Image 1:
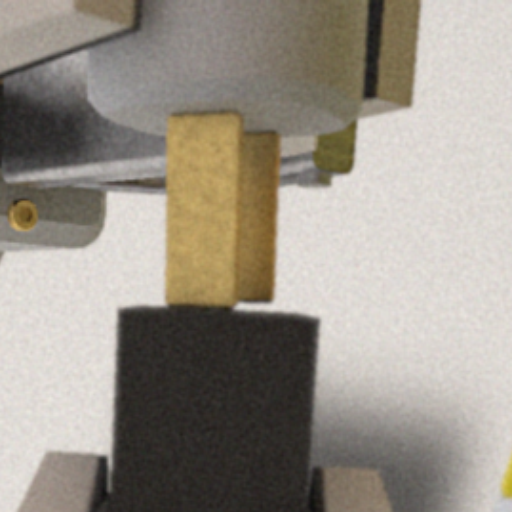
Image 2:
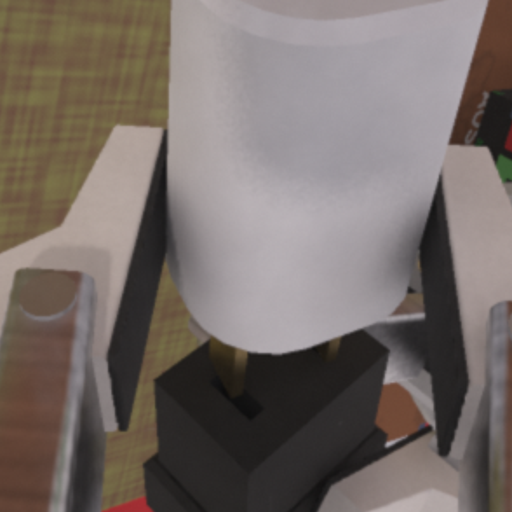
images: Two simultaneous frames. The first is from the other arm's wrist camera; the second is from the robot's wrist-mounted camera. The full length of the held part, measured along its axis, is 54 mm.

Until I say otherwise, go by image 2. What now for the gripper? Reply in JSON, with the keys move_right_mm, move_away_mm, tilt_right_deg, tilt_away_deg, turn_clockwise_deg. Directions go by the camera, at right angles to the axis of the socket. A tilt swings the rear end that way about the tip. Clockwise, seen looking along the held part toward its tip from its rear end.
{"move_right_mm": 0.3, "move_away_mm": -0.3, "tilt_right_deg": -3, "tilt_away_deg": 0, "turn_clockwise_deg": -18}
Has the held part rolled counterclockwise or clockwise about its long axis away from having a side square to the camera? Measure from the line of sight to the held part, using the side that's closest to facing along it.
counterclockwise
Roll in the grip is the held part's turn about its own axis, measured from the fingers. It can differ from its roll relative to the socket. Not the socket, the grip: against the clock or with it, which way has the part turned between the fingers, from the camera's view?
against
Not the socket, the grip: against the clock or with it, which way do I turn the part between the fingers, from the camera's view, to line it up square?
with
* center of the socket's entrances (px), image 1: [218, 310]
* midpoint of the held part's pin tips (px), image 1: [223, 305]
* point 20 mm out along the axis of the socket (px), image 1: [231, 85]
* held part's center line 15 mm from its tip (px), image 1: [227, 137]
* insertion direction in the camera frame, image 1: [-0.05, 0.98, 0.17]
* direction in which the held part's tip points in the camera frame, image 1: [-0.01, 0.98, 0.21]
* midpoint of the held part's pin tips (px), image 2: [272, 360]
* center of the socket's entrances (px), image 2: [274, 364]
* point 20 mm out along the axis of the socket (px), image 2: [283, 249]
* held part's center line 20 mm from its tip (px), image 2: [289, 244]
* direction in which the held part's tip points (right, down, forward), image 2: [-0.08, 0.79, 0.61]
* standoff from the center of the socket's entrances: 0 mm
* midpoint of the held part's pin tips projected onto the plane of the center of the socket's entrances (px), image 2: [272, 362]
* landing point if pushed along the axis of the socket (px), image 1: [222, 310]
